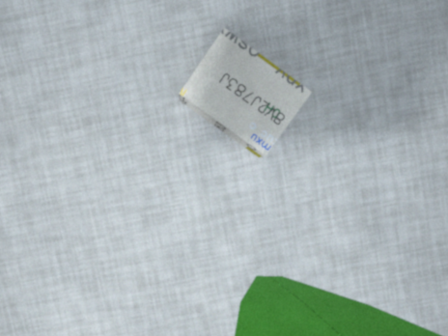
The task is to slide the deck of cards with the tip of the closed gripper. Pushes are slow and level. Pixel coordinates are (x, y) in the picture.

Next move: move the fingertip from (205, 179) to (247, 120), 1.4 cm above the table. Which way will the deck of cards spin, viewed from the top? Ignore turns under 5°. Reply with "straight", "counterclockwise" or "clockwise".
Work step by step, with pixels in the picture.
In the picture, it goes mostly up.
The center of mass is at (242, 96).
The push's line passes right of the center of mass.
Pushing up, right of the center of mass, turns it counterclockwise.
Answer: counterclockwise
